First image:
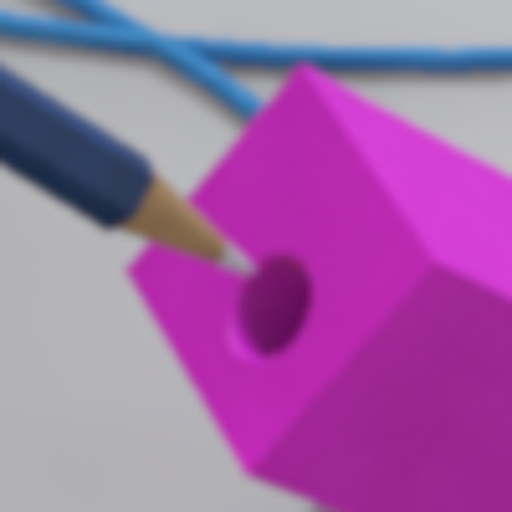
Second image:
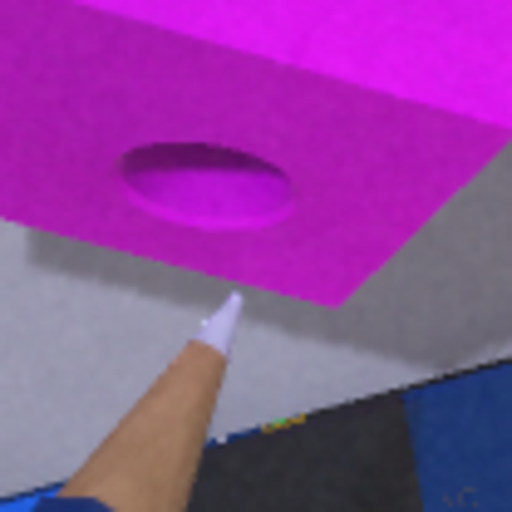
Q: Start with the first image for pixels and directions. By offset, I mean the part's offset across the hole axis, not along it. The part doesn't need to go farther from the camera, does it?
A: Yes, it does.
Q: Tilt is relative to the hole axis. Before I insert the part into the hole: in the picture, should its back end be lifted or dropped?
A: Dropped
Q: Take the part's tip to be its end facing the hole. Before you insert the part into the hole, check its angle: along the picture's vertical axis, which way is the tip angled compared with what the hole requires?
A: Down
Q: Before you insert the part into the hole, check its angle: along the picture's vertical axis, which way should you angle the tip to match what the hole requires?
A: Up
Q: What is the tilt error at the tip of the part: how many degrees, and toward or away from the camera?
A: 17° toward the camera
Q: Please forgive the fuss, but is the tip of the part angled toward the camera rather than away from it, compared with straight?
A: Yes
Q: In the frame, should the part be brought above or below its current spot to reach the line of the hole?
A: Below
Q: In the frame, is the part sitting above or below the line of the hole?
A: Above
